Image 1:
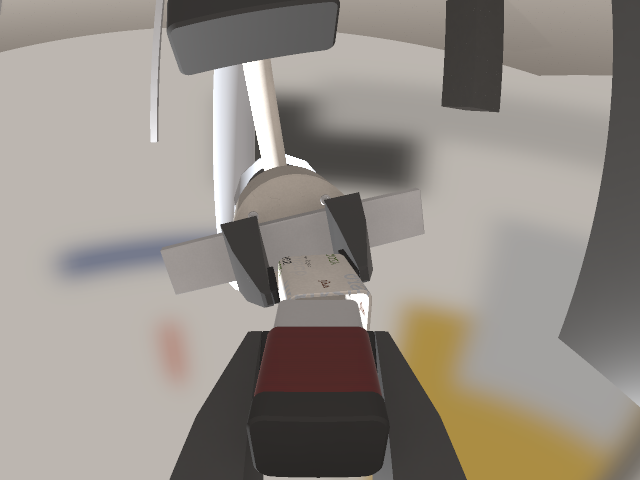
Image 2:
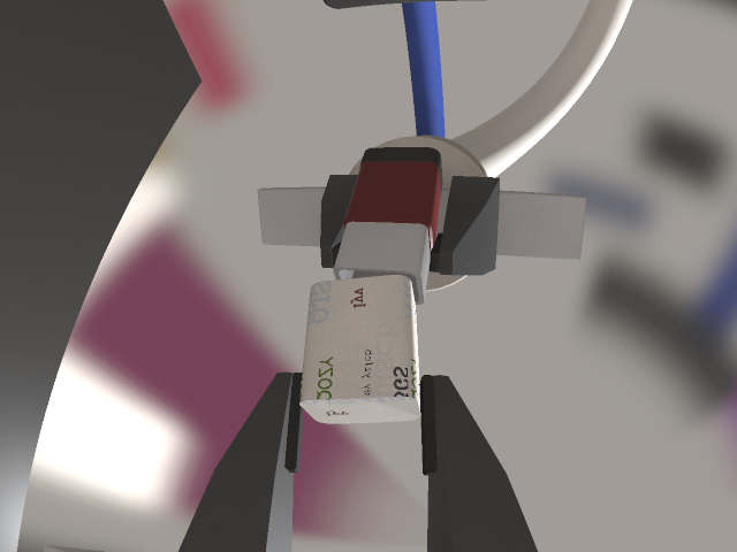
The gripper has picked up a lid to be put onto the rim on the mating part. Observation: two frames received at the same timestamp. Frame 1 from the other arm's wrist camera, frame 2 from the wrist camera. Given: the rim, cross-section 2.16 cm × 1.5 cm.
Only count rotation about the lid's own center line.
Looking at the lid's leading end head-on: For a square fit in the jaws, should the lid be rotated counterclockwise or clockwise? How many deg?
11 deg counterclockwise

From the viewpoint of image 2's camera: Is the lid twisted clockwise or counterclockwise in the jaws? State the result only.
counterclockwise

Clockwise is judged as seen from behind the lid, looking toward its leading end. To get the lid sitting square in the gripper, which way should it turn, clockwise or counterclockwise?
clockwise
